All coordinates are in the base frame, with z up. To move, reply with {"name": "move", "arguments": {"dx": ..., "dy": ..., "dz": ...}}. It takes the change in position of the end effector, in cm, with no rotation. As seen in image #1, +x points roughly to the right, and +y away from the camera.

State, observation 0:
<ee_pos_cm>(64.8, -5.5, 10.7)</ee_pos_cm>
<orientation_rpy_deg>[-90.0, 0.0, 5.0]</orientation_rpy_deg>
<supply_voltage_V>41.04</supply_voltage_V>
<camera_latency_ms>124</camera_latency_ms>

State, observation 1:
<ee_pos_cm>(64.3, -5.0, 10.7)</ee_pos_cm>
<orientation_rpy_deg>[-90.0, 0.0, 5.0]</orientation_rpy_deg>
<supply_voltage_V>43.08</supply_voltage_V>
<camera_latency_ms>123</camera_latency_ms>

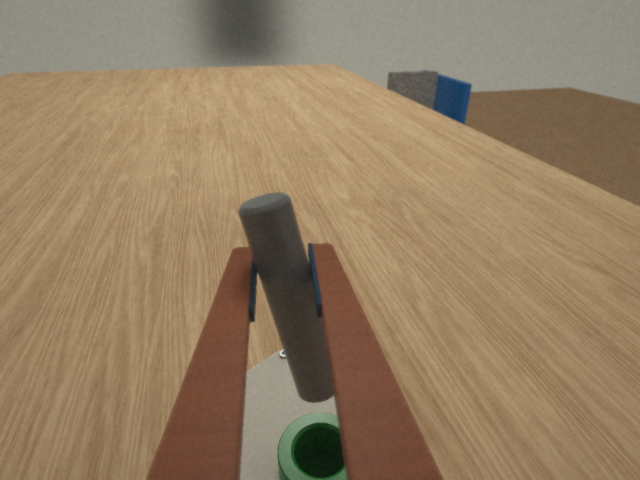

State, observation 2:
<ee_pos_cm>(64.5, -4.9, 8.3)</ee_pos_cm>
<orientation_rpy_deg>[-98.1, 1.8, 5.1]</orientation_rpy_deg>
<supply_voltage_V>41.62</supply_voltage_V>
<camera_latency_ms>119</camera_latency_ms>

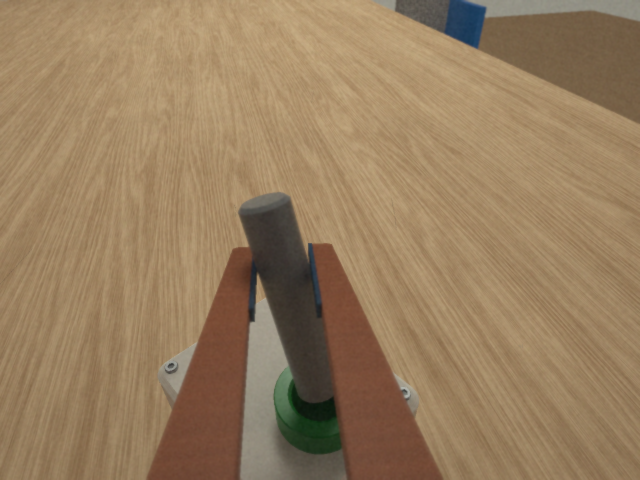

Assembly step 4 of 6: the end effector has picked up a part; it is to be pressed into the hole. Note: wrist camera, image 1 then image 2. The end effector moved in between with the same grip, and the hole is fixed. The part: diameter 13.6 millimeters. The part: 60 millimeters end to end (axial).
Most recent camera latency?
119 ms
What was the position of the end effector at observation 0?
(64.8, -5.5, 10.7)
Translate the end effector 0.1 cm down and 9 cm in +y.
{"name": "move", "arguments": {"dx": 0.0, "dy": 9.0, "dz": -0.1}}
